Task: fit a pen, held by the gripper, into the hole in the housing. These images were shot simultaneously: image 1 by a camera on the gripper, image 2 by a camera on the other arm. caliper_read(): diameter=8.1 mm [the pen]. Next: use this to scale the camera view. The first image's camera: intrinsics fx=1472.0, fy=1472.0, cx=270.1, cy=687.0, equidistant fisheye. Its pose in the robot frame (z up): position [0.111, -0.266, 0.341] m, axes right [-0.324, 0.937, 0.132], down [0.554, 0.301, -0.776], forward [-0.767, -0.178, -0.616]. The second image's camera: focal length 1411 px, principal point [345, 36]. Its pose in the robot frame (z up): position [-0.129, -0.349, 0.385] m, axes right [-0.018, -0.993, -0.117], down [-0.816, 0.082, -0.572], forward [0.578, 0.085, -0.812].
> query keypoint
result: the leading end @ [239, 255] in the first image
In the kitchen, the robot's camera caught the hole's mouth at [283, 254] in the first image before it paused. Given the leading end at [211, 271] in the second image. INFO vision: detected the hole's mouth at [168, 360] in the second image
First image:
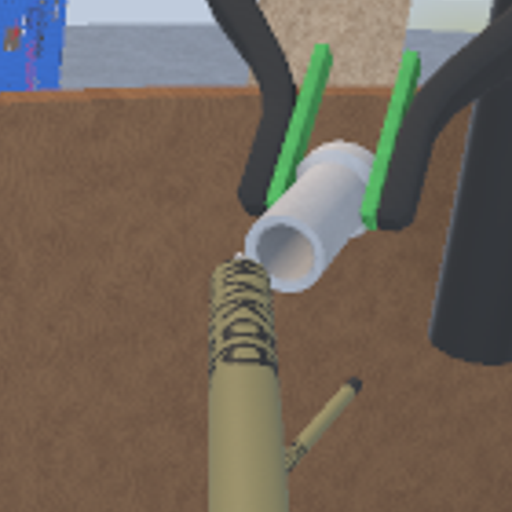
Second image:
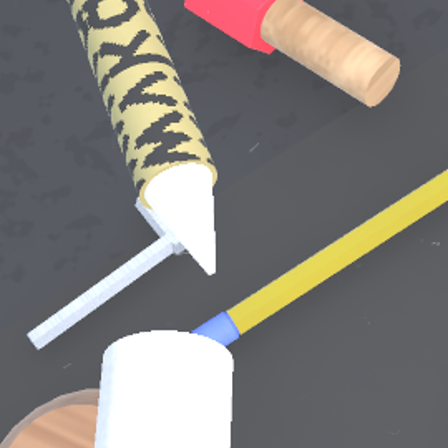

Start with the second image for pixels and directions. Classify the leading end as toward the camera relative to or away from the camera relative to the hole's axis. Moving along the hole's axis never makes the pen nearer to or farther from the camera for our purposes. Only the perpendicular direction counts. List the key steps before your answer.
The second image: leading end at [211, 271], hole at [168, 360]
The first image: leading end at [239, 255], hole at [283, 254]
Let g be the gap along the axis, d the offset away from the second image's camera, and s the offset to the right in the second image
s ≈ 3.6 mm
In the second image it looks 8.3 mm out along the axis: 0.9 g - 0.44 d + 0.01 s = 8.3
In the first image it looks 4.1 mm out along the axis: 0.48 g + 0.64 d + 0.6 s = 4.1
Solving: g = 7.8 mm, d = -2.8 mm
=> Toward

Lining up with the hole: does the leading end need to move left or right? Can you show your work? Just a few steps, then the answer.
Leading end at [211, 271], hole at [168, 360]
Gap along the axis ≈ 7.9 mm
Pushed straight in, it lands at [208, 348]
Its miss has a component of 39.1 px right
Scale that way ≈ 10.96 px/mm
Offset = 39.1 / 10.96 = 3.6 mm
=> Left

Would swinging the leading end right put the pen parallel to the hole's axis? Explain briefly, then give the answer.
Leading end at [211, 271]
30 mm back along its center line: [122, 41]
If it were straight, that would be at [222, 26]
The difference has a component of 98.9 px left
At about 9.38 px/mm, that's 98.9 / 9.38 = 10.5 mm
Its back end leans asin(10.5 / 30) = 20° that way, so its leading end points right
=> No
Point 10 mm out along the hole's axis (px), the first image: [260, 280]
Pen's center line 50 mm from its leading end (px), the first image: [245, 433]
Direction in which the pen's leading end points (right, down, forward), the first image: [-0.03, -0.64, 0.77]
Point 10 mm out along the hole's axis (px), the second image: [174, 265]
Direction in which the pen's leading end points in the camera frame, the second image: [0.37, 0.72, -0.58]
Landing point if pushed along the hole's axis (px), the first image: [258, 235]

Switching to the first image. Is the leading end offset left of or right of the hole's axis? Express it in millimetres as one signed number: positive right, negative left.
-3.9

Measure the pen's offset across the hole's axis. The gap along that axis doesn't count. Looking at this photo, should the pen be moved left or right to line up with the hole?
It should be moved right.
